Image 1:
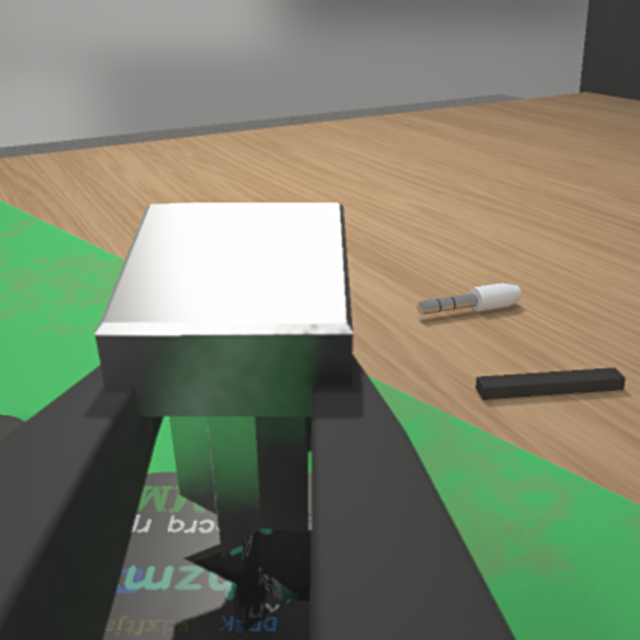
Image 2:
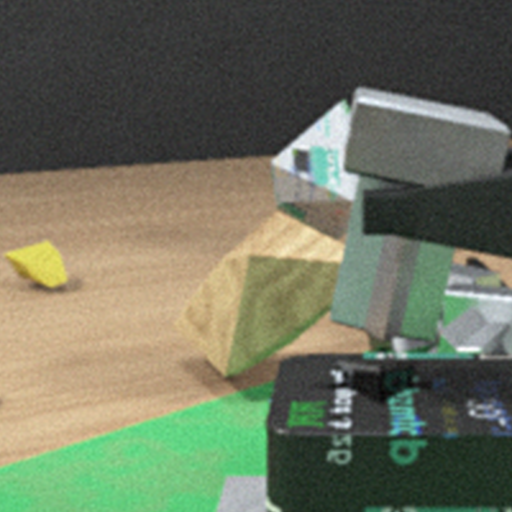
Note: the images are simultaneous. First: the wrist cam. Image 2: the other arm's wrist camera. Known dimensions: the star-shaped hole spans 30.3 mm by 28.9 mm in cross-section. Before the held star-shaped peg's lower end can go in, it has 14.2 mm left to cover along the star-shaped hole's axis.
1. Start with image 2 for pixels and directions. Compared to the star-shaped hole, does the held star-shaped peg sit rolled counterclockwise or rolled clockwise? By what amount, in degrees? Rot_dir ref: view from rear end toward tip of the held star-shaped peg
1 degree counterclockwise
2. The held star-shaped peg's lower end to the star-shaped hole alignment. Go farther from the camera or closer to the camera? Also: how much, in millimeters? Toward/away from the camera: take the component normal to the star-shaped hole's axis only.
4 mm farther
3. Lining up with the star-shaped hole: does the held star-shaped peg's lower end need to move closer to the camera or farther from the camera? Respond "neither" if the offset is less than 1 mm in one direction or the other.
farther
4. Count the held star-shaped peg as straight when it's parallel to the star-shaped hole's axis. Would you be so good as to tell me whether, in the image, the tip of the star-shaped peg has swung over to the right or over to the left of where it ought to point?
It has swung 12° over to the left.
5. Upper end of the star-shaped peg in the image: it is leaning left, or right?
right
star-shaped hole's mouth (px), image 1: (277, 559)
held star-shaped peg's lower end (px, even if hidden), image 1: (251, 497)
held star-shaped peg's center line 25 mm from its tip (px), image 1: (244, 396)
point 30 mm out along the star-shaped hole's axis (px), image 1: (274, 422)
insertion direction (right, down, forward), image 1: [0.00, 0.96, 0.28]
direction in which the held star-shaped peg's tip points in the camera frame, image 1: [0.00, 0.88, 0.47]
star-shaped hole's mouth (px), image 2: (379, 379)
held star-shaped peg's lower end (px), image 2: (380, 327)
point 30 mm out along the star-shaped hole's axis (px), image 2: (379, 258)
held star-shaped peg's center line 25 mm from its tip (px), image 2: (402, 225)
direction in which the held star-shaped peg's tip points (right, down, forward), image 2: [-0.20, 0.97, 0.16]
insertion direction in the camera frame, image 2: [0.00, 0.99, 0.16]
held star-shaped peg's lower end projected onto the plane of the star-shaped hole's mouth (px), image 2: (380, 385)
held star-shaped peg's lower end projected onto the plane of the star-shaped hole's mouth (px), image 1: (253, 560)
